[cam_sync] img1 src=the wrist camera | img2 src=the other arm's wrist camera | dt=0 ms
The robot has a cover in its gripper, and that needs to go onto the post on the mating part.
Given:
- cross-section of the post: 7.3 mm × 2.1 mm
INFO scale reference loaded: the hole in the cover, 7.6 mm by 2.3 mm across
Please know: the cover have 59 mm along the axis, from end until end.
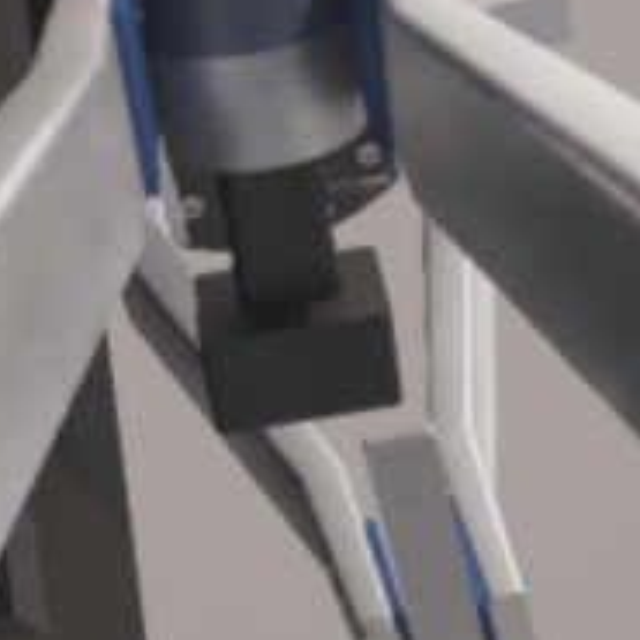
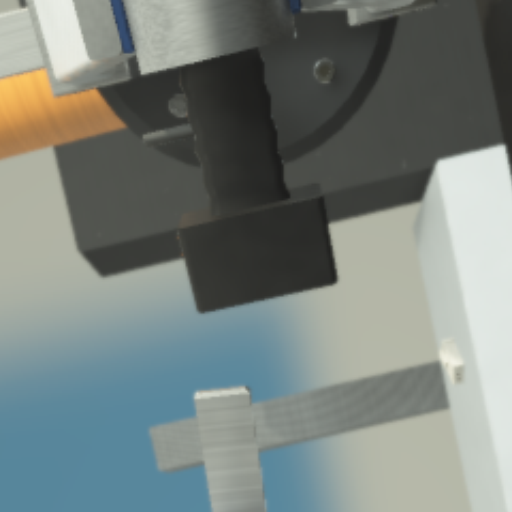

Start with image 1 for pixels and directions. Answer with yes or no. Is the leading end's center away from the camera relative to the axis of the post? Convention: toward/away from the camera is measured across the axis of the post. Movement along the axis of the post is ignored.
No
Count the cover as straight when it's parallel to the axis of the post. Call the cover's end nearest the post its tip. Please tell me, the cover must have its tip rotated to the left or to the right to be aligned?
To the right.
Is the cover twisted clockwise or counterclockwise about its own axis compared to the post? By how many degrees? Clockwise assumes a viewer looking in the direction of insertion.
Counterclockwise, 1°
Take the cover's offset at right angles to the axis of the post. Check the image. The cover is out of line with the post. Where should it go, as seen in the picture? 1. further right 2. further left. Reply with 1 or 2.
1
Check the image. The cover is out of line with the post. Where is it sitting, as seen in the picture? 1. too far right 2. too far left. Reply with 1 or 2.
2
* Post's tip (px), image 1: [396, 434]
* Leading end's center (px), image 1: [304, 384]
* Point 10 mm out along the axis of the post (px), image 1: [376, 352]
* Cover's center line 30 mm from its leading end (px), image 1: [259, 105]
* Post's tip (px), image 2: [221, 389]
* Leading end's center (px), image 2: [267, 288]
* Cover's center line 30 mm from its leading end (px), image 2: [212, 29]
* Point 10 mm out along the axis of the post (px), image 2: [210, 313]
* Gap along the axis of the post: 11.3 mm
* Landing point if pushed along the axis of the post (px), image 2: [278, 373]
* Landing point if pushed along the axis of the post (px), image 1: [330, 477]
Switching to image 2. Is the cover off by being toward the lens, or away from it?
Away from the lens, 3.9 mm.
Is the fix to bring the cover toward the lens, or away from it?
Toward the lens, 3.9 mm.
